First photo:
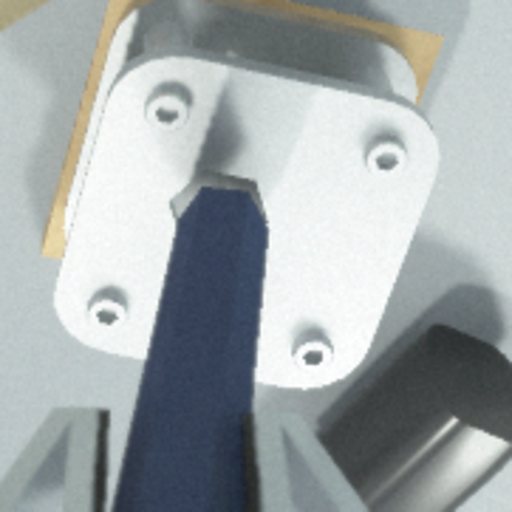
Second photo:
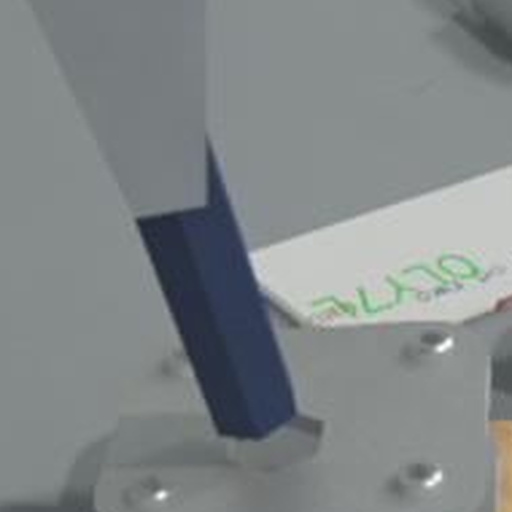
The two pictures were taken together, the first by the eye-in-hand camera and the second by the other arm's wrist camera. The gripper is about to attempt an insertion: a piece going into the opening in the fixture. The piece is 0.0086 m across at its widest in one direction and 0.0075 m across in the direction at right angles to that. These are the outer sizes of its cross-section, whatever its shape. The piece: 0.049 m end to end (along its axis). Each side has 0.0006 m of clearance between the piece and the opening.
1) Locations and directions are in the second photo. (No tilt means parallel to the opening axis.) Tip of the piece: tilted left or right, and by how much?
Right by 7°
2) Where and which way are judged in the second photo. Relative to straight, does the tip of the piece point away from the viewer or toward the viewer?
away
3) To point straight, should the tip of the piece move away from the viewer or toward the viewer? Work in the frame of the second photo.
toward
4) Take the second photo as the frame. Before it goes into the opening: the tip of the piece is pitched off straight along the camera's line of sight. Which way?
Away from the lens
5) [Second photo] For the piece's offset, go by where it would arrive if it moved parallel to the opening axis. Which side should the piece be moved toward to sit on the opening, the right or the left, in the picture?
right
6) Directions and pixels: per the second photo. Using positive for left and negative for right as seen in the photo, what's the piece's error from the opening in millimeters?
+1.2 mm
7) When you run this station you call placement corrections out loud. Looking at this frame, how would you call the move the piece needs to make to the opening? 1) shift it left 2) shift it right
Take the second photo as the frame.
2
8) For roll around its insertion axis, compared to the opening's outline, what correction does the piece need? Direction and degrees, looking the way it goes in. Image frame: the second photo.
Clockwise 12°
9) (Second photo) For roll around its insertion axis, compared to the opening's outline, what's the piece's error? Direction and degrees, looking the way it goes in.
Counterclockwise 12°
